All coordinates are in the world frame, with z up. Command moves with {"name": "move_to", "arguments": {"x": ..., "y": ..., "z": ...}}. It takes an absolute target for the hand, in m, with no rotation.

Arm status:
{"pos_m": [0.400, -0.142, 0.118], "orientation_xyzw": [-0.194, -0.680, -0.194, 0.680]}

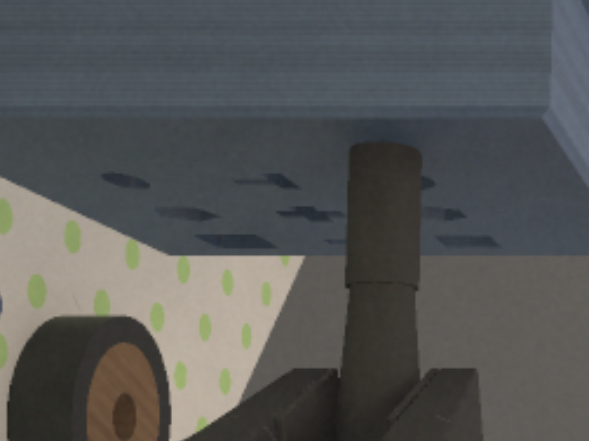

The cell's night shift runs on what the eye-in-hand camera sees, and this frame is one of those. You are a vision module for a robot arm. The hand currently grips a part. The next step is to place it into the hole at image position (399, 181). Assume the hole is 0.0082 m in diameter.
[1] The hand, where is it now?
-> [0.400, -0.142, 0.118]

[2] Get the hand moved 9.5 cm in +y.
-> {"name": "move_to", "arguments": {"x": 0.400, "y": -0.047, "z": 0.118}}
